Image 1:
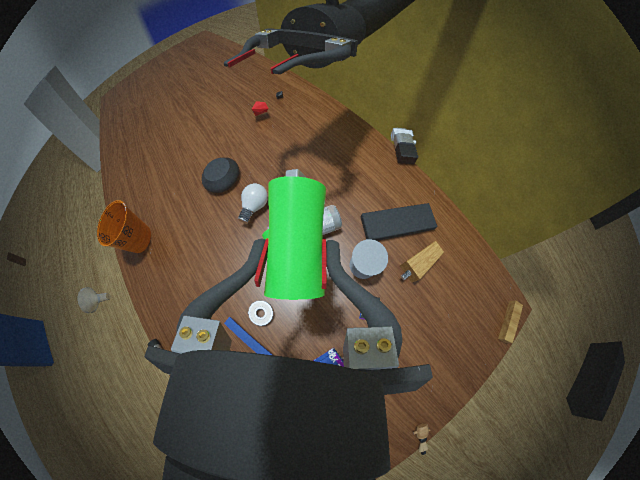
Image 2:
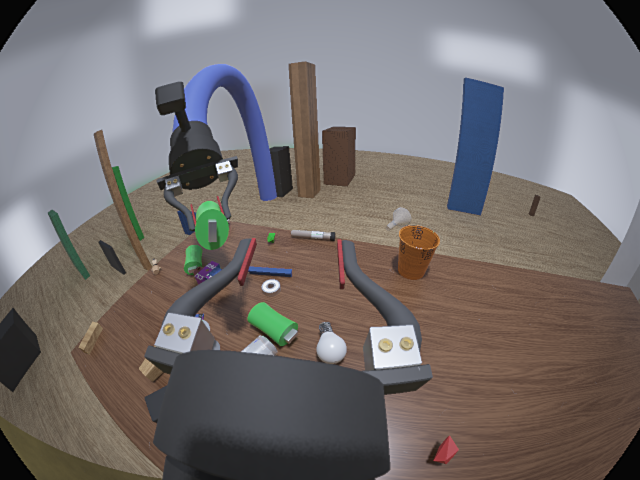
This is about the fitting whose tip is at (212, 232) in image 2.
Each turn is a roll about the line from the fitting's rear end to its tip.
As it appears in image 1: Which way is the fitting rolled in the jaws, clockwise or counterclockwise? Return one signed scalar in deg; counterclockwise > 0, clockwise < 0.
17
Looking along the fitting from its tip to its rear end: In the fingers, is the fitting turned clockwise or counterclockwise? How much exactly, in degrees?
Clockwise, 17°
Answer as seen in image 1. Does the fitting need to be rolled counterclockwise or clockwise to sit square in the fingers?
Clockwise
